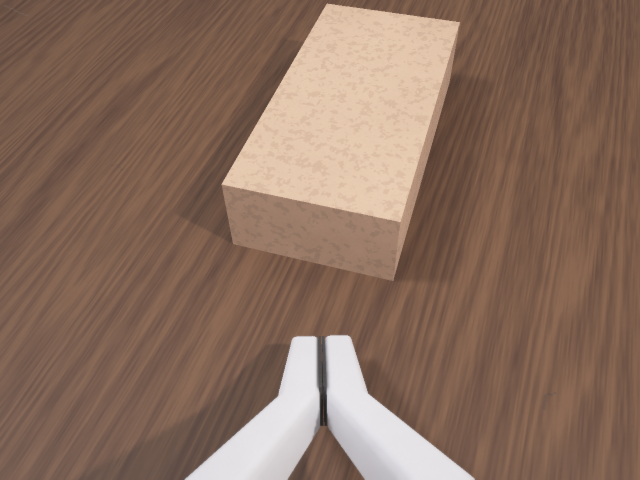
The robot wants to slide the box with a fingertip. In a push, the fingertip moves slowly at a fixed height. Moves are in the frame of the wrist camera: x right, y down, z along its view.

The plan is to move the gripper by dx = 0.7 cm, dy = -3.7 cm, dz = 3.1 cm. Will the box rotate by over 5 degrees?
No
